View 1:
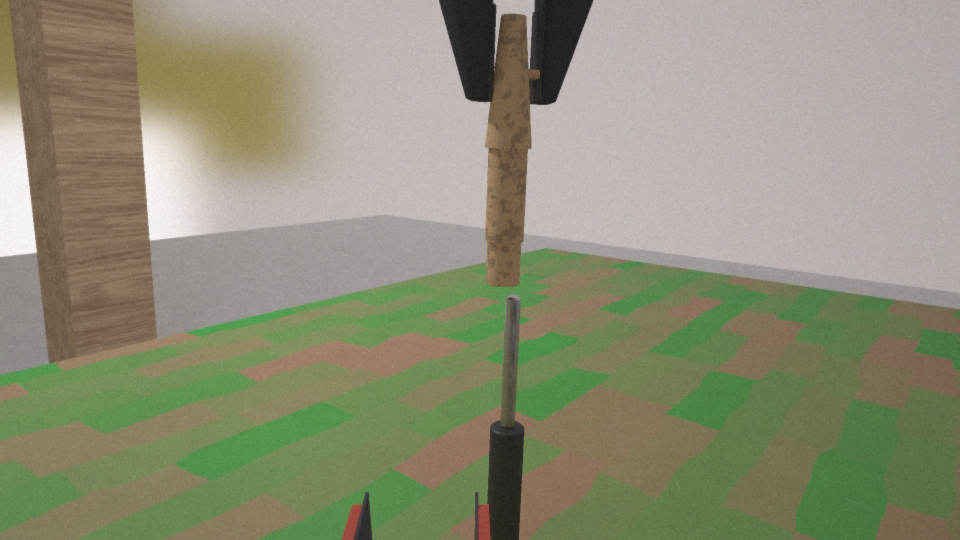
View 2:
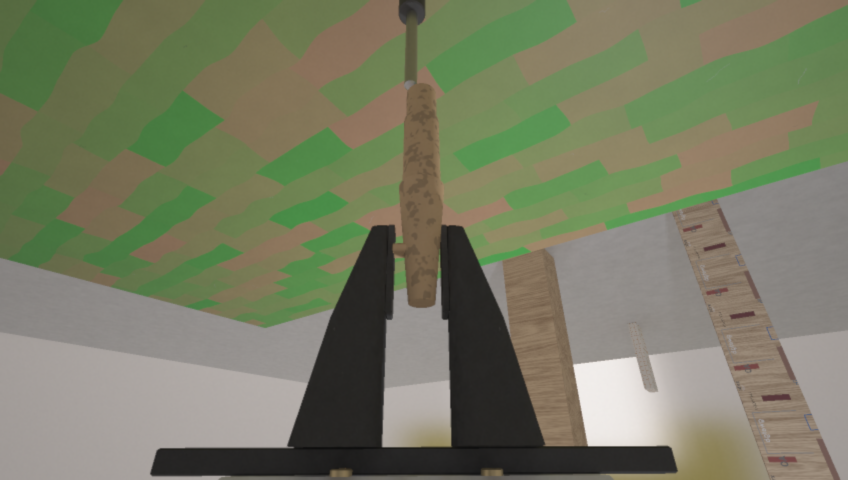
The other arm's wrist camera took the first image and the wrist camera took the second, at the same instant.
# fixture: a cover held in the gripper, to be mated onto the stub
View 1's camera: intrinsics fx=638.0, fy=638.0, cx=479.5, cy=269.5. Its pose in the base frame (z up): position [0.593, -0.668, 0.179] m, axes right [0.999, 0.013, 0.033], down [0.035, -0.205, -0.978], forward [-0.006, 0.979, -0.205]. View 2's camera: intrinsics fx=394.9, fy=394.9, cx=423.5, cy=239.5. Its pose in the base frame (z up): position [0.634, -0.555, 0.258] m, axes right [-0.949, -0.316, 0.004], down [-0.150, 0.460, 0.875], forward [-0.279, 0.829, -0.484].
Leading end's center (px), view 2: (421, 94)
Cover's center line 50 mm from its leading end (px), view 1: (508, 138)
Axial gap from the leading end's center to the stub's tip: 5.0 mm
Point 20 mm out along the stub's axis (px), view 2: (410, 122)
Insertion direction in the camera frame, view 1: [-0.03, 0.98, 0.20]
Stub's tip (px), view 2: (410, 86)
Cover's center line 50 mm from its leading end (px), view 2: (421, 196)
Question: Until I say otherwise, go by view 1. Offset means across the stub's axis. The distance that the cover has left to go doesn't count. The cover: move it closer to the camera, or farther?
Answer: Farther
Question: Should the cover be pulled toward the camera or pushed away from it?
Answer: pushed
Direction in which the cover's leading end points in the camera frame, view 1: [-0.03, 0.98, 0.20]
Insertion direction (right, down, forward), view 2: [0.00, -0.88, 0.48]
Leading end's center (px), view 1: (502, 283)
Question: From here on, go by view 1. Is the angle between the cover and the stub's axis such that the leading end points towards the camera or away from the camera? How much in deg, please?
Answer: 0 degrees
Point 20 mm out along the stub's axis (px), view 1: (515, 240)
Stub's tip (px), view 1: (513, 296)
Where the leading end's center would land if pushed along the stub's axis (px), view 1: (501, 297)
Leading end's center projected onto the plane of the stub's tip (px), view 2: (421, 86)
